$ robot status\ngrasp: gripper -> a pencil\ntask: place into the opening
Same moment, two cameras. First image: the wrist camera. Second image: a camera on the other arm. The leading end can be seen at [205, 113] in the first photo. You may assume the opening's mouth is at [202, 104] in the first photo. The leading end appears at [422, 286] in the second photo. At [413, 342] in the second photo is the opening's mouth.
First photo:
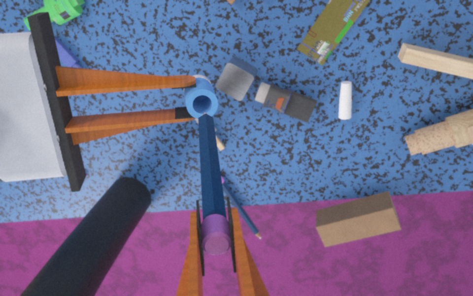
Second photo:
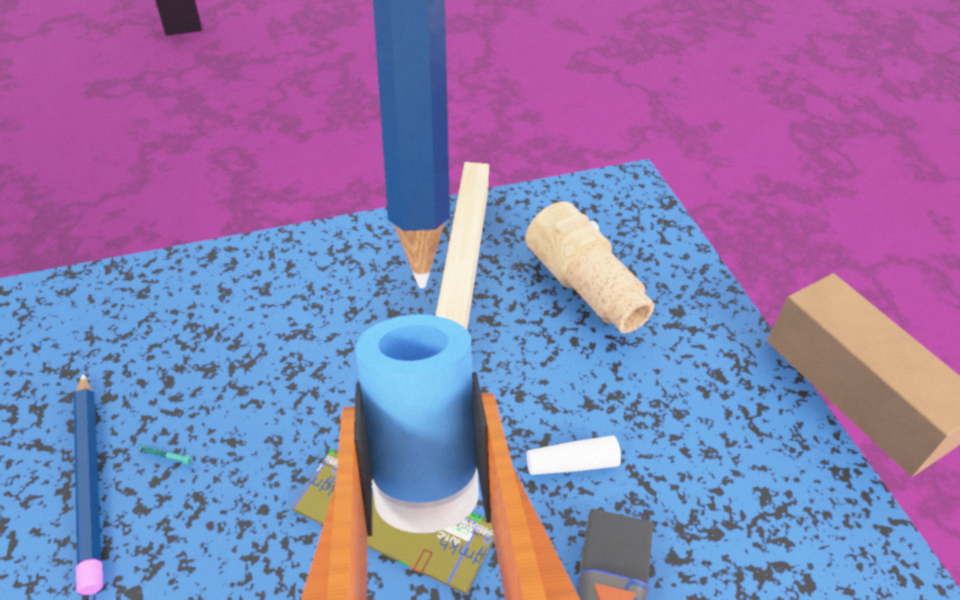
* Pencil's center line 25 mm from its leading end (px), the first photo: [206, 130]
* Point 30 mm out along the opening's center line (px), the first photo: [206, 121]
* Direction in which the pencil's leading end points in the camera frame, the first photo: [-0.10, -0.45, 0.89]
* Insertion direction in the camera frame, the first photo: [-0.16, -0.42, 0.89]
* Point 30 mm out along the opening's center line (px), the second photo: [399, 179]
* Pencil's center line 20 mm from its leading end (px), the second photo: [417, 177]
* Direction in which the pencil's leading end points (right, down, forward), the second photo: [0.00, 0.86, 0.51]
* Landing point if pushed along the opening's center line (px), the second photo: [426, 339]
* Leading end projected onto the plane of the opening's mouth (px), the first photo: [203, 107]
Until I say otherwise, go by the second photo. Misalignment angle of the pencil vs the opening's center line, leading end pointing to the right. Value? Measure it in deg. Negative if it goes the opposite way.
-1.6
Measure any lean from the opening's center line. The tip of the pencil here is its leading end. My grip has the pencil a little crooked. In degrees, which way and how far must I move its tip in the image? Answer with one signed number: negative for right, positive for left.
-1.6°
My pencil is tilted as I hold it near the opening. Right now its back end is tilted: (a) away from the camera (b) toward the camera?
b
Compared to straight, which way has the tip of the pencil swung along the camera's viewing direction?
Away from the camera
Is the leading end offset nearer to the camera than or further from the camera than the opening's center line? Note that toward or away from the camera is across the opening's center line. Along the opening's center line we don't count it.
Further
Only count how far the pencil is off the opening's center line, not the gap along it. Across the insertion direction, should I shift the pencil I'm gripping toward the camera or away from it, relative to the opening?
I should shift it toward the camera.
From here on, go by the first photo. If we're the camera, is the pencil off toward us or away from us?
away from us
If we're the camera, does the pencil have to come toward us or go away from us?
toward us
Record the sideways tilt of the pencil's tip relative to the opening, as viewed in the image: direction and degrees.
Right, 3.8°
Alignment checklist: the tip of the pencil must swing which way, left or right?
left
